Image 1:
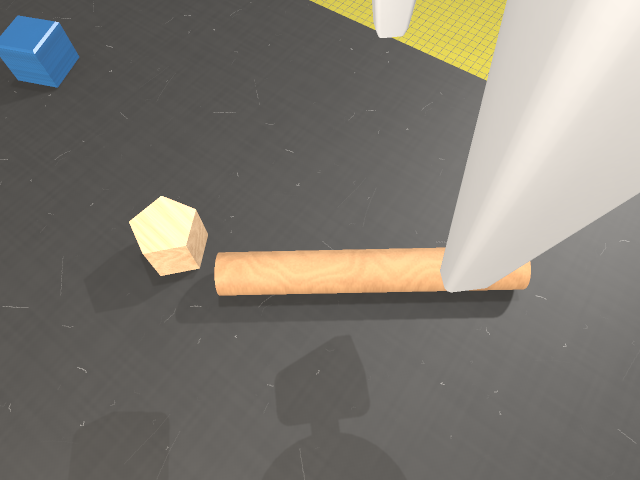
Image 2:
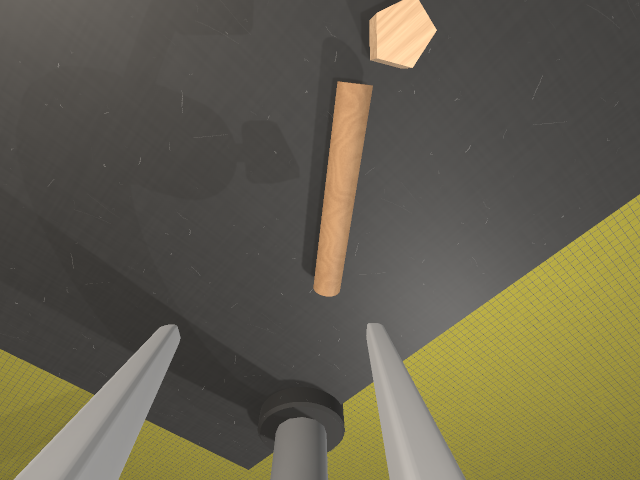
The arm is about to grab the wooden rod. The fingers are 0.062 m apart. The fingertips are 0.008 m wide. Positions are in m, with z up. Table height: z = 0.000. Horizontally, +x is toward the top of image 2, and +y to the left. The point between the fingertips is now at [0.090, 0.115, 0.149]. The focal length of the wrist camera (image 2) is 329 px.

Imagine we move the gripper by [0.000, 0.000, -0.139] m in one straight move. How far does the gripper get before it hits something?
About 0.127 m

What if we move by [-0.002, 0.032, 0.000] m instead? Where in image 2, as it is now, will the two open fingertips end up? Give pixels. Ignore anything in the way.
[85, 338] and [271, 336]

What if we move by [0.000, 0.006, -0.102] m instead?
[232, 215] and [334, 214]
